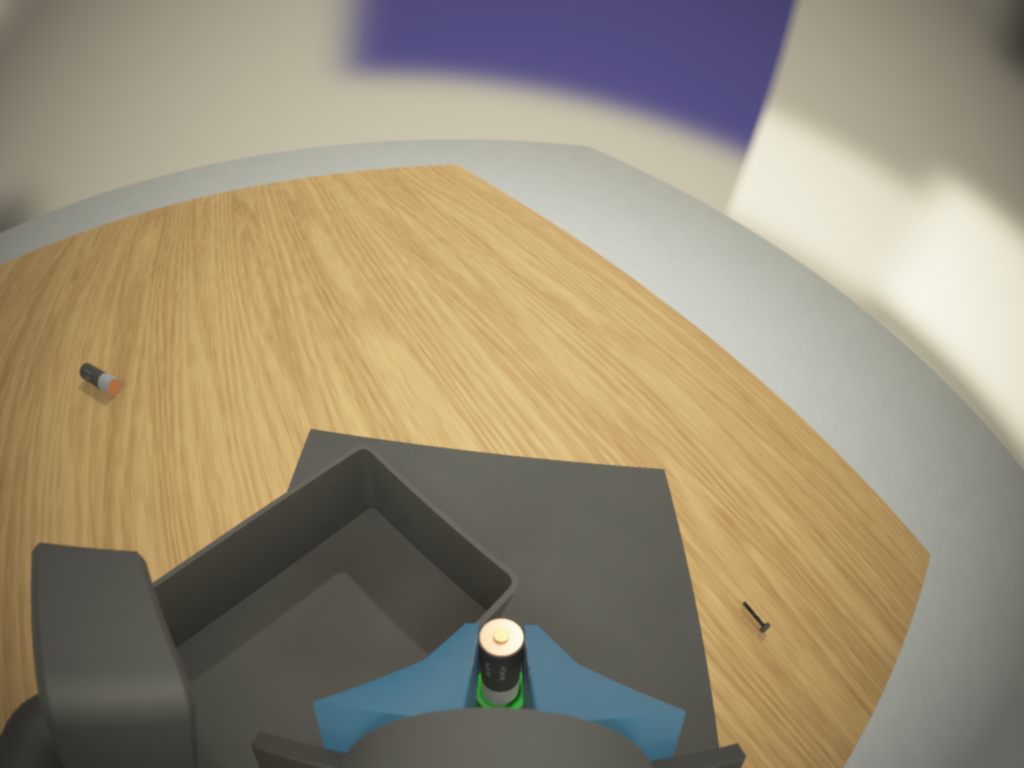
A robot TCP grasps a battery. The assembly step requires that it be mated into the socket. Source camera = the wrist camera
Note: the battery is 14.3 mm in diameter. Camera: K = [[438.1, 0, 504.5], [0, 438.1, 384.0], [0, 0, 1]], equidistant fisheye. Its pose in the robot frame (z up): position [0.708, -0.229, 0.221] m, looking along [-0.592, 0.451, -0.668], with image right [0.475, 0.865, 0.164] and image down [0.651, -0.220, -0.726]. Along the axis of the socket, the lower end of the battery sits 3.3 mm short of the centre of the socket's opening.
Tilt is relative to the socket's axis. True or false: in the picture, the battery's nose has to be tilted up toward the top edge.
True
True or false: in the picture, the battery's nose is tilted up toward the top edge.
False
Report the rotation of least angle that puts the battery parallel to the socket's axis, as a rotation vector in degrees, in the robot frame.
[-2, 14, 0]
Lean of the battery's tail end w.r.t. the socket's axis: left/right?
left
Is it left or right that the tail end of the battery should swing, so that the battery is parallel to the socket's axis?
right
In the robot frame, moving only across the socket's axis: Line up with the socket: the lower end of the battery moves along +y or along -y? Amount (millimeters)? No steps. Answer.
+y, 1 mm
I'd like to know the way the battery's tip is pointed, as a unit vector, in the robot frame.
[0.25, 0.03, -0.97]
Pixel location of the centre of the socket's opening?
[501, 688]
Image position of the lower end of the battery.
[500, 688]
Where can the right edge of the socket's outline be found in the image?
[521, 689]
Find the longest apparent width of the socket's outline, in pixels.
41 px
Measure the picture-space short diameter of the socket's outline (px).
37 px
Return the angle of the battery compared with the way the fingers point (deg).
59°
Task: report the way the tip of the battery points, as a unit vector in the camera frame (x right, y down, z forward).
[-0.02, 0.86, 0.51]
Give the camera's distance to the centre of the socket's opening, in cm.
19.0 cm
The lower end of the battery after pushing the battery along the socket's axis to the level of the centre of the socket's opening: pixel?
[498, 689]
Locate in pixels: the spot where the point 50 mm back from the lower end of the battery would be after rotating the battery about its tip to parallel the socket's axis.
[526, 667]
